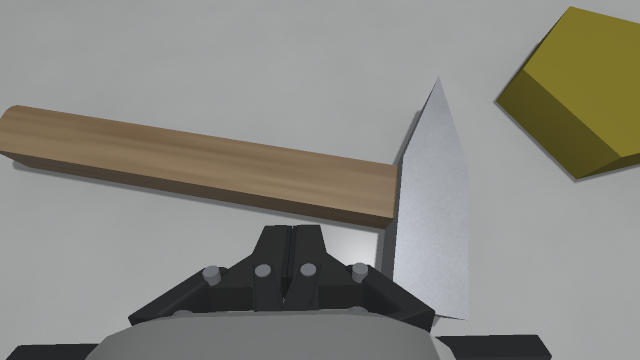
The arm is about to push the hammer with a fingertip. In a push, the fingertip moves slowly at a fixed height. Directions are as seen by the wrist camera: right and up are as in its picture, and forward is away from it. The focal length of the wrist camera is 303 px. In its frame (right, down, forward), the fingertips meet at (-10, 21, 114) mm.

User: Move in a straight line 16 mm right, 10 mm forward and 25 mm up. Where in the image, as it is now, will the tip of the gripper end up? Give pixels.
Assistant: (333, 170)

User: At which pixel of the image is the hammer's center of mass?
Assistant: (397, 204)

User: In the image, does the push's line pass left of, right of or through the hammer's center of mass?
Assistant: Left of it

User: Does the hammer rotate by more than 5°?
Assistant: Yes.

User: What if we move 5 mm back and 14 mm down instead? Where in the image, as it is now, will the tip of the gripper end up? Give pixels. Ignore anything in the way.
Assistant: (291, 275)

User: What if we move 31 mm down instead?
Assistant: (293, 317)

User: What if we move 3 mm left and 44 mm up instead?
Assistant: (286, 117)
